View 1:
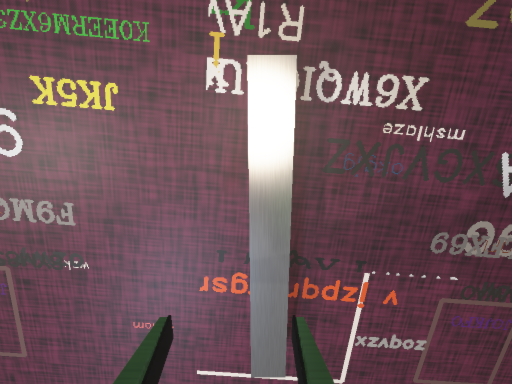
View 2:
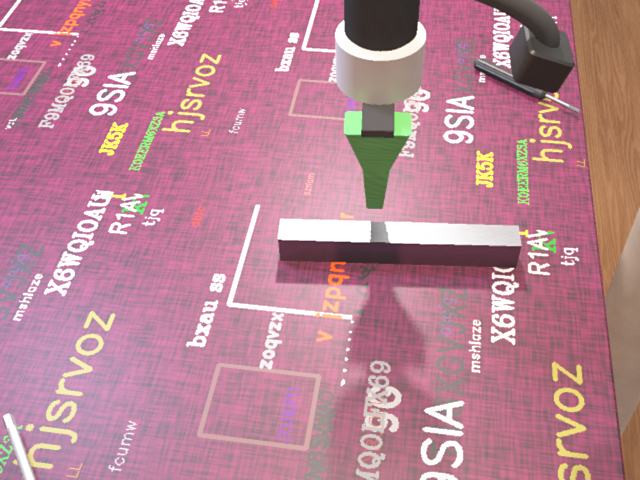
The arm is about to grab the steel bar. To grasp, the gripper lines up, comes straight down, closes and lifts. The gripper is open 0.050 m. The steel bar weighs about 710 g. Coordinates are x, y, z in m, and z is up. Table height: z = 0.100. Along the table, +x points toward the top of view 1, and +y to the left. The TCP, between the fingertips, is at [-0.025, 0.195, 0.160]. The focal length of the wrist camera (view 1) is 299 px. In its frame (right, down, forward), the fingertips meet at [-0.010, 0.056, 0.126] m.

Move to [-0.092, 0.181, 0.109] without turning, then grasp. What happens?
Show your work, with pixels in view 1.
Open fingertips: [224, 352] and [300, 352]
Their height above the table: 0.009 m
Way in: clear.
The fingers overlap it by 0.015 m from their tips.
Width at the pads: 0.020 m
Once gripped, the pads press on it head-on.
Weight: about 710 g
Center of mass: [268, 234], 0.087 m horizontally from the middle of where it's gripped
That's more twist than the pads can resist.
Answer: It swings in the fingers, since they grip too far from its center of mass.

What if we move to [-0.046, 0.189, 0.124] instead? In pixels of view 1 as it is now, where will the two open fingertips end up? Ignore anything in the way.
[203, 309] and [293, 309]

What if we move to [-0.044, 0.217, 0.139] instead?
[142, 325] and [241, 325]
